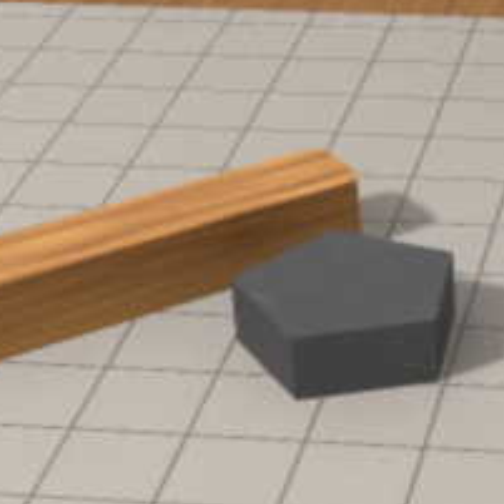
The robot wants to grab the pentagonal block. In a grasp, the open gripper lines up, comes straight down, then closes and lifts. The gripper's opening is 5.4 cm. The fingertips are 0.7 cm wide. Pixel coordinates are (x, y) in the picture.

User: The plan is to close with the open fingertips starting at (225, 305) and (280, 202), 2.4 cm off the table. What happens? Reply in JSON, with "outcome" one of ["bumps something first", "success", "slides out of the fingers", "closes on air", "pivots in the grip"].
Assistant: {"outcome": "closes on air"}
